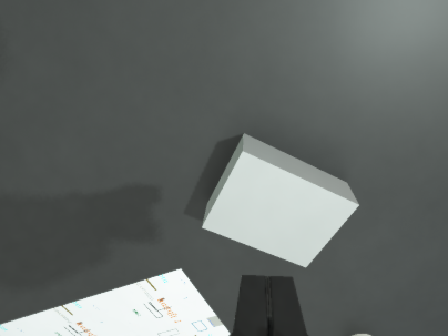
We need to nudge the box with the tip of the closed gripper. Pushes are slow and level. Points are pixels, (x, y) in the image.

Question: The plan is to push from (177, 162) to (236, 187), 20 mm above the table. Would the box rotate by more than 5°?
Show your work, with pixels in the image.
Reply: In the image, it goes mostly right.
The center of mass is at (276, 204).
The push's line passes through the center of mass.
Pushing right, through the center of mass, slides it with almost no turn.
Answer: No.
